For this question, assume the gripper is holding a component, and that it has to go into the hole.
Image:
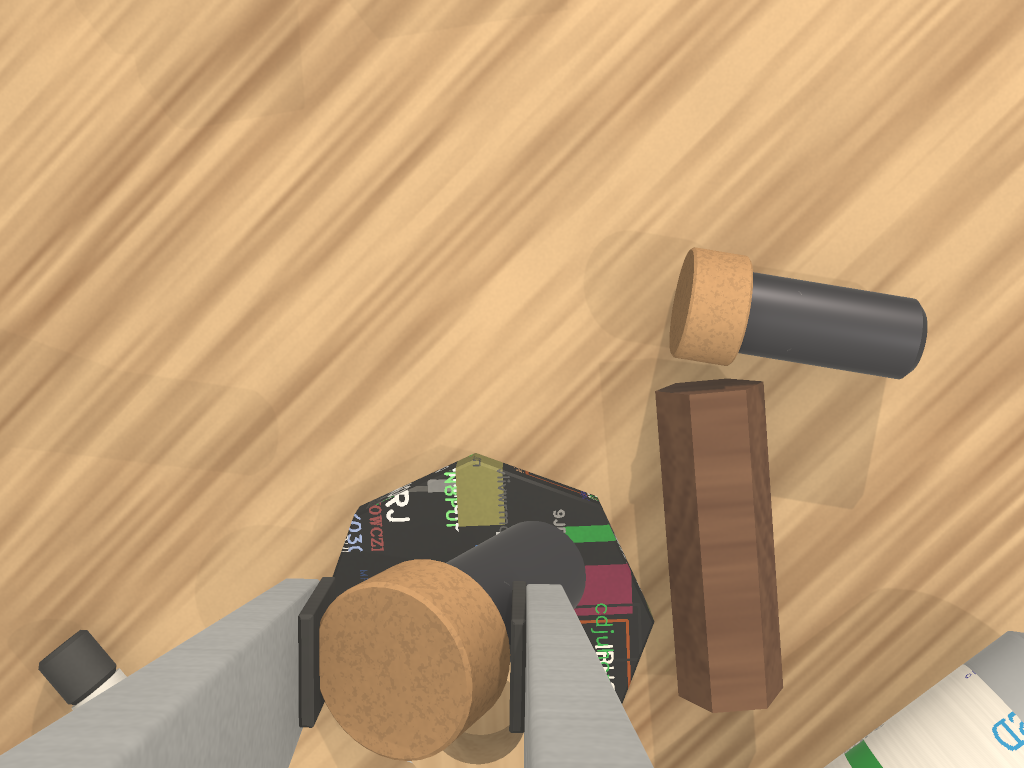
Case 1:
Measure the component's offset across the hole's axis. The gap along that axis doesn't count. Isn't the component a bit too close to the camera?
Yes
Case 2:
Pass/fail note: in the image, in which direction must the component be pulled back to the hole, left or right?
Left
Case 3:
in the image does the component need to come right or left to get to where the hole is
left
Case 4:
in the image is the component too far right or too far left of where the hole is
too far right
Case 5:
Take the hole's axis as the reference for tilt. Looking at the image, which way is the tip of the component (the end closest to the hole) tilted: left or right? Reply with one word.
right
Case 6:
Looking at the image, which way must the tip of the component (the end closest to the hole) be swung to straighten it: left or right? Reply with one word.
left
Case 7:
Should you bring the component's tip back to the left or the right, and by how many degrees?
The left, 24°
